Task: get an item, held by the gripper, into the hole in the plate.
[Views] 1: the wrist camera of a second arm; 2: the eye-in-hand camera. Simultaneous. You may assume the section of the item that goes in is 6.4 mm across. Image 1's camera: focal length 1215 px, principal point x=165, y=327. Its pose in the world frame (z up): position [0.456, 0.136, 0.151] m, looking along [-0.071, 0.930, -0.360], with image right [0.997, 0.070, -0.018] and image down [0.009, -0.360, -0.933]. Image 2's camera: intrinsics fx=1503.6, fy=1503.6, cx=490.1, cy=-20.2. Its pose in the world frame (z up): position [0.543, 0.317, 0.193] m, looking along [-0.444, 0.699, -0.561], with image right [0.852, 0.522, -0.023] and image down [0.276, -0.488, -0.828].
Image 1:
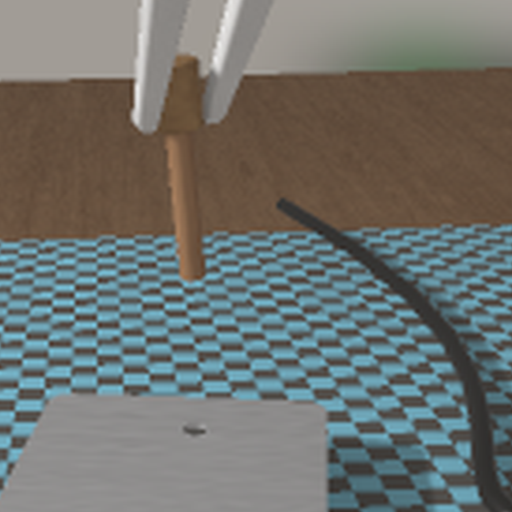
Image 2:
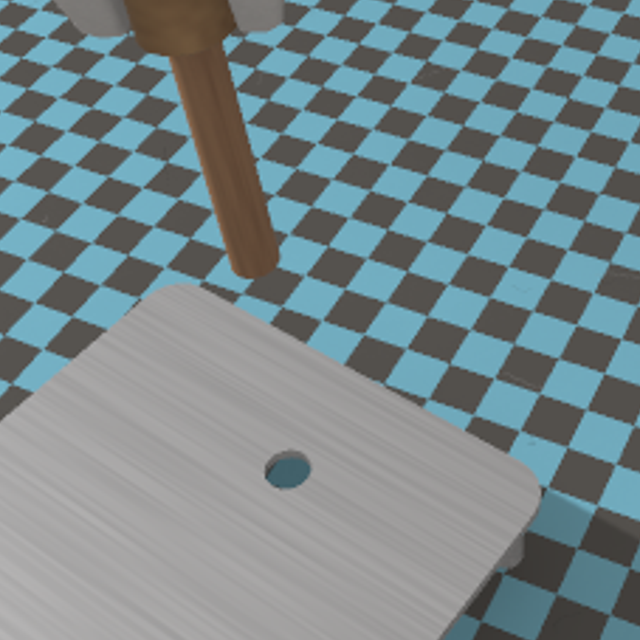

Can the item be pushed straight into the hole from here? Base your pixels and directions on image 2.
No. Swing the item's top 5 degrees right, pivoting on its bottom. Then push it straight in.
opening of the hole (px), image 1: x=195, y=429
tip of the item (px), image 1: x=193, y=276
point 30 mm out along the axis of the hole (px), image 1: x=194, y=320
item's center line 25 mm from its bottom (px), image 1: x=183, y=178
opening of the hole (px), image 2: x=287, y=469
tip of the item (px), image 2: x=255, y=260
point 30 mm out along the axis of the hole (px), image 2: x=265, y=323
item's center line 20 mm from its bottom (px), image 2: x=221, y=142
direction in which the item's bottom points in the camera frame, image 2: [0.12, 0.82, 0.56]
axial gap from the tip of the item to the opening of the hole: 41.4 mm
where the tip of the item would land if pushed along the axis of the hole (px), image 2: x=287, y=468
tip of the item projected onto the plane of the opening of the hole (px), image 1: x=195, y=429
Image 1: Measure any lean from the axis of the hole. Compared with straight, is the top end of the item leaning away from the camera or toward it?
Toward
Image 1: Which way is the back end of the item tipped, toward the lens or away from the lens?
Toward the lens
